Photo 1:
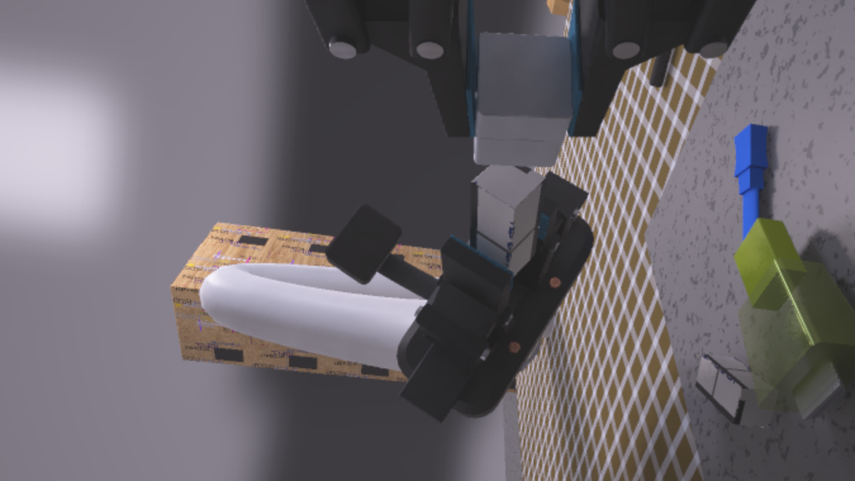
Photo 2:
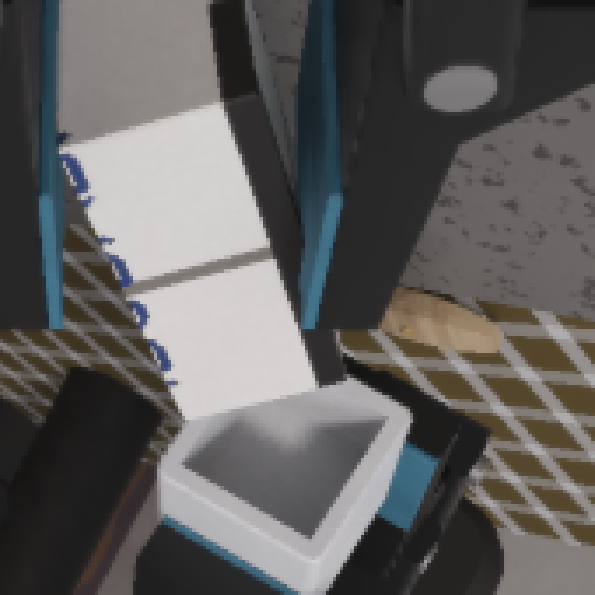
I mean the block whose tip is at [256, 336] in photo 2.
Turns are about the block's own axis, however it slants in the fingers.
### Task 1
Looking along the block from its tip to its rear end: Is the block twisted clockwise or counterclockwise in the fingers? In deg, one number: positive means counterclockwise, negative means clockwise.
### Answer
-5
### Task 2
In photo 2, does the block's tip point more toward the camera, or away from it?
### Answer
away
